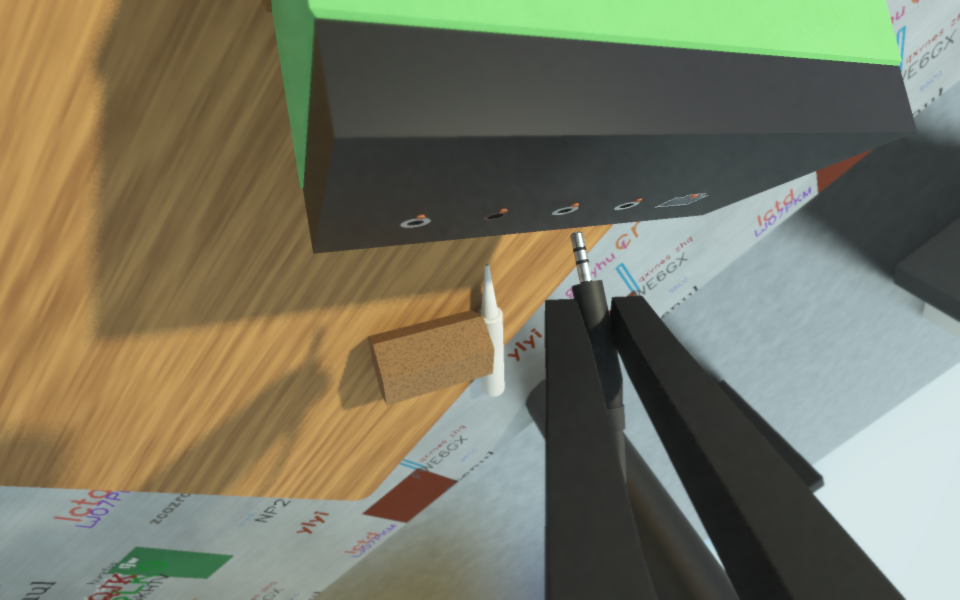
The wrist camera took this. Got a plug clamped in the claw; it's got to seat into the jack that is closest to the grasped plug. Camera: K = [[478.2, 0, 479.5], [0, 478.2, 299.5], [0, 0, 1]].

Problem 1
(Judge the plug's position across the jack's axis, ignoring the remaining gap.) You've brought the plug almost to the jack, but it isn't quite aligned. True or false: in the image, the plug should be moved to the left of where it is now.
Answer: True
